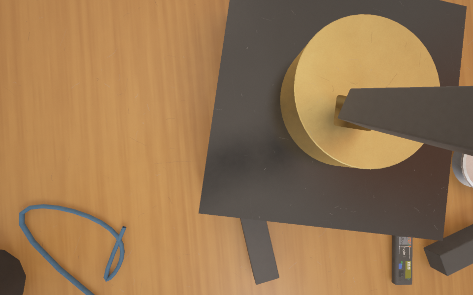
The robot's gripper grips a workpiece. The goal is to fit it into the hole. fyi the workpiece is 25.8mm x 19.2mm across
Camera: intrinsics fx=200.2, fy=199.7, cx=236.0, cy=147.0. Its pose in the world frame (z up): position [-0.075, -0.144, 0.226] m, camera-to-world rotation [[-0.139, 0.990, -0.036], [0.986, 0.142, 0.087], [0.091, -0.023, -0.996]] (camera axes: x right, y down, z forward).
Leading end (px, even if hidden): (361, 109)
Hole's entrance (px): (354, 113)
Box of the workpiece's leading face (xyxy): [337, 88, 385, 129]
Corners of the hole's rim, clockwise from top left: (336, 94), (375, 101), (371, 131), (333, 125)
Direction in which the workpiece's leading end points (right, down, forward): [-0.07, -0.27, 0.96]
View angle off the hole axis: 36.9°
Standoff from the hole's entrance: 10 mm
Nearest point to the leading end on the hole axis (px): (364, 110)
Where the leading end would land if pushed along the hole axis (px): (351, 112)
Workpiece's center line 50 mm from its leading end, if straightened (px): (455, 81)

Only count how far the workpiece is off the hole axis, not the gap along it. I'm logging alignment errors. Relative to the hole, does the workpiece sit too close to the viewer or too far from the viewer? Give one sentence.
It sits too close to the viewer.

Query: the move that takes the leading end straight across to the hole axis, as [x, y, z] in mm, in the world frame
[0.0, 2.4, 0.0]

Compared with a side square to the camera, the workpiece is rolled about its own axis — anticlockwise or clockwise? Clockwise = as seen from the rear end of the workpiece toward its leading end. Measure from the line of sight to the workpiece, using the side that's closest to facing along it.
Clockwise

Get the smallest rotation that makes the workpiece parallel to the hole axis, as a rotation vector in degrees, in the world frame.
[1, -17, 0]

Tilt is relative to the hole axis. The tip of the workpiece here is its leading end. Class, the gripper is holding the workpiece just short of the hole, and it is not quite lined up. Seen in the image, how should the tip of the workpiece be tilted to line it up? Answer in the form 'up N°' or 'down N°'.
down 16.1°

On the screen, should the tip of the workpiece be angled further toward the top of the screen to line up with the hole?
No

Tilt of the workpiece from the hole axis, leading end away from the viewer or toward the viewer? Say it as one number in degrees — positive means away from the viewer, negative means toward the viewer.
+6.0

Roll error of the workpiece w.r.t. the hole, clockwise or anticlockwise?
Clockwise

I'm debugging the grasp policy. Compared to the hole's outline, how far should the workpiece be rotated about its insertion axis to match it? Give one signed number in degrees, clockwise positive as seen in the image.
-8.4°

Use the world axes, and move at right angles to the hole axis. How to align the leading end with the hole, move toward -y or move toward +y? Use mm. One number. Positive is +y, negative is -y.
+2
